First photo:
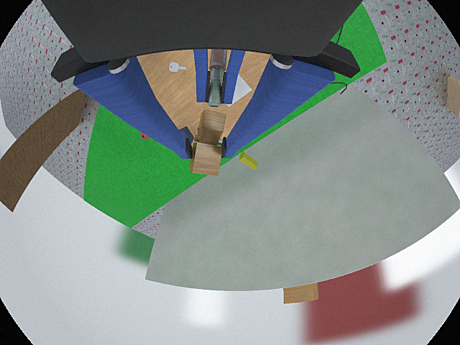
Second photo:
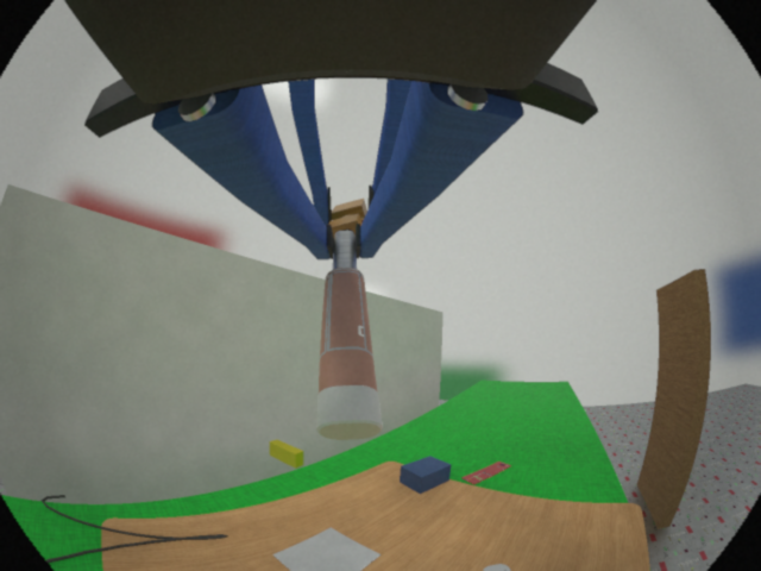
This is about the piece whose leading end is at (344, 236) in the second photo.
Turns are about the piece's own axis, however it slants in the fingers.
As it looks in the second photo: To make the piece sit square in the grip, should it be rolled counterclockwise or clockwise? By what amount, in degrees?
14° clockwise

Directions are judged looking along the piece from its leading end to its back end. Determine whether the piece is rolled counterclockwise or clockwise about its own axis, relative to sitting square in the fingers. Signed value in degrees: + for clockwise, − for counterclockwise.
-14

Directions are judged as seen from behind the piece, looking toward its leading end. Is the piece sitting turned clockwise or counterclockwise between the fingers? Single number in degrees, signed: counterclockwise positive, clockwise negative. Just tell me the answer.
-14
